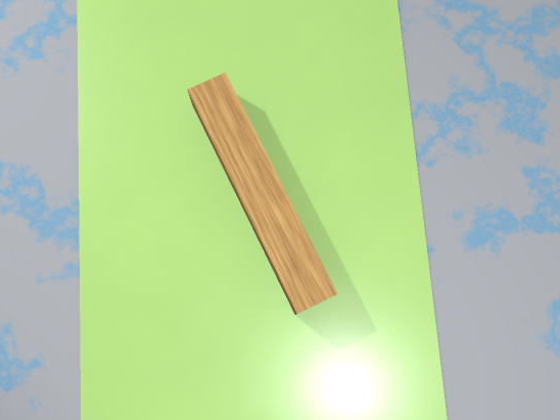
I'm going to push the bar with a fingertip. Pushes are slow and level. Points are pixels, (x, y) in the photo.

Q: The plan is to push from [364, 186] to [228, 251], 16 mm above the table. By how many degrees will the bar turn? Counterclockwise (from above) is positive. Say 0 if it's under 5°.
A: -36
